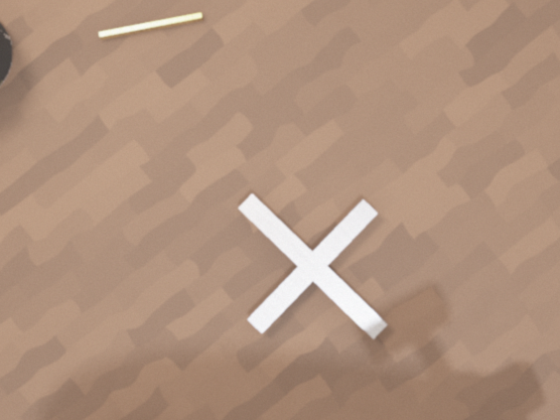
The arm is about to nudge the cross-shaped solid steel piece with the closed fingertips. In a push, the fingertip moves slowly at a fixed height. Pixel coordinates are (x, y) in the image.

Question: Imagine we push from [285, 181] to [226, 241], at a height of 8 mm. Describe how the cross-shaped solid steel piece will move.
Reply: It slides, and turns counterclockwise by about 35° (seen from above).
